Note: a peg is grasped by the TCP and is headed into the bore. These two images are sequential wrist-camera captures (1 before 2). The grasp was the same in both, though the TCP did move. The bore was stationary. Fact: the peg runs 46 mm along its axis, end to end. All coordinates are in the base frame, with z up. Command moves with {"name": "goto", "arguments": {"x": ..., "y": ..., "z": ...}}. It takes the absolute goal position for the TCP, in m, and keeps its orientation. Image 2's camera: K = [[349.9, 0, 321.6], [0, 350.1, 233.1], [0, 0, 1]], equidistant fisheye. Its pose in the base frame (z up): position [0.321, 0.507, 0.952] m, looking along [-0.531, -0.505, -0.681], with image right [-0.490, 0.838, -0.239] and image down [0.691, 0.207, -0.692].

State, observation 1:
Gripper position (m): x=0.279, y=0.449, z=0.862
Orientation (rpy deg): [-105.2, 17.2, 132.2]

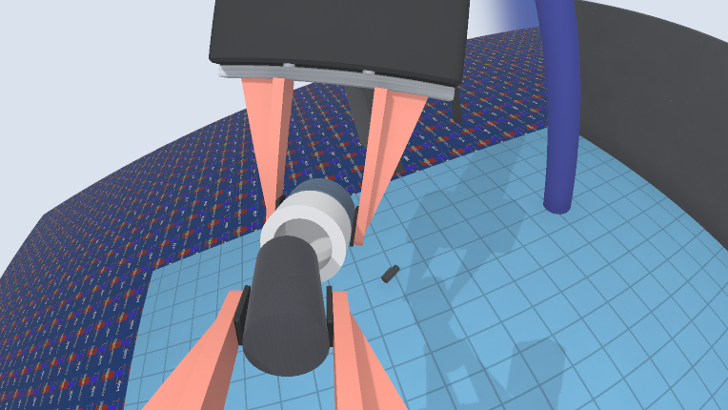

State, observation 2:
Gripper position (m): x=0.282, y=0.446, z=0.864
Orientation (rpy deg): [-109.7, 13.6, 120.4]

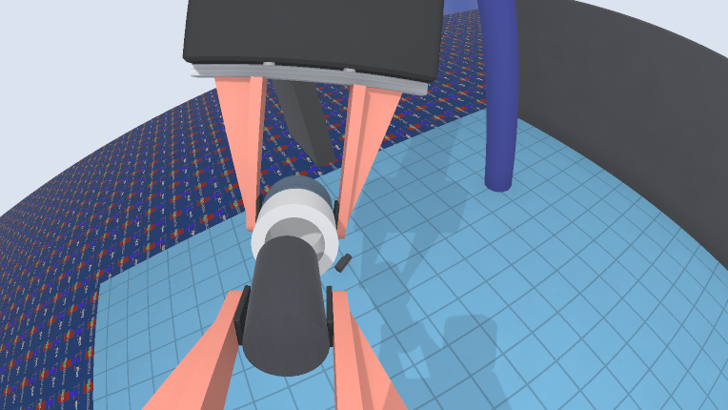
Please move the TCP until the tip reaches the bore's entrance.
{"name": "goto", "arguments": {"x": 0.269, "y": 0.439, "z": 0.859}}
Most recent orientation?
[-109.7, 13.6, 120.4]
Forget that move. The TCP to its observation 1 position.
{"name": "goto", "arguments": {"x": 0.279, "y": 0.449, "z": 0.862}}
